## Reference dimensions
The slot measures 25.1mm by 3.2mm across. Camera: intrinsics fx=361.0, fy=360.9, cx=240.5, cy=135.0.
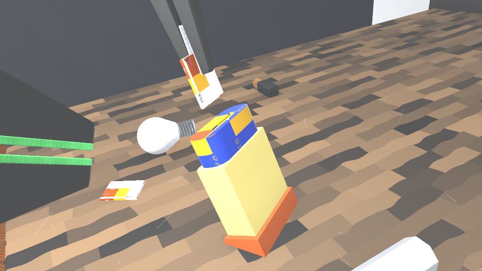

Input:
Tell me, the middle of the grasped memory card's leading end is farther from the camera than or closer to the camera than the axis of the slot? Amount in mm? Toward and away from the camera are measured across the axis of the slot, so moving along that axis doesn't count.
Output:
Hard to tell from this view: somewhere between 9 mm closer and 3 mm farther. I'd look again from closer, or from another side.

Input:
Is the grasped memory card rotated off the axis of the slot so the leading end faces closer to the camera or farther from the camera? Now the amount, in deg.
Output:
2 degrees farther

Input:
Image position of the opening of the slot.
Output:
[221, 120]

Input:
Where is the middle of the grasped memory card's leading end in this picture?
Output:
[213, 101]

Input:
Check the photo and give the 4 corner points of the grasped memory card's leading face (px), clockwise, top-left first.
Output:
[201, 109], [221, 93], [223, 93], [204, 109]

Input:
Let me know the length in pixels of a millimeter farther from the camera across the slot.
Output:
0.4

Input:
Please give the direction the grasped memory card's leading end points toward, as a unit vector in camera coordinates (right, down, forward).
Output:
[0.36, 0.87, 0.34]

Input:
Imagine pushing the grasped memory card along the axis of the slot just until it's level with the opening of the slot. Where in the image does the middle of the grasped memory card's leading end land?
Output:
[221, 120]
